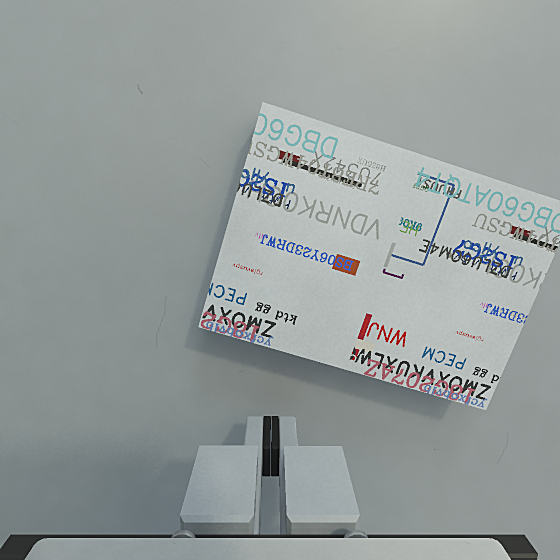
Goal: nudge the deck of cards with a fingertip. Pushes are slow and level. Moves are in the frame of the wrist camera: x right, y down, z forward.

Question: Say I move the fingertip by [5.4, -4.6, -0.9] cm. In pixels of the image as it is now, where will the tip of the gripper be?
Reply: [445, 289]

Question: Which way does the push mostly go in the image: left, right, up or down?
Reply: right

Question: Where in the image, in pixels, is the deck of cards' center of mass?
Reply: [375, 262]

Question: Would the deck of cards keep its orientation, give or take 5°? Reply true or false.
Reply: false

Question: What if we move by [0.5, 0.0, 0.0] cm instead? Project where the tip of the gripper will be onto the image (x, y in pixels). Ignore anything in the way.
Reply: [287, 428]

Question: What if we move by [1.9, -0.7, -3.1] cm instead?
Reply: [341, 440]

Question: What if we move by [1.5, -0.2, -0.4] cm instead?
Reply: [317, 427]
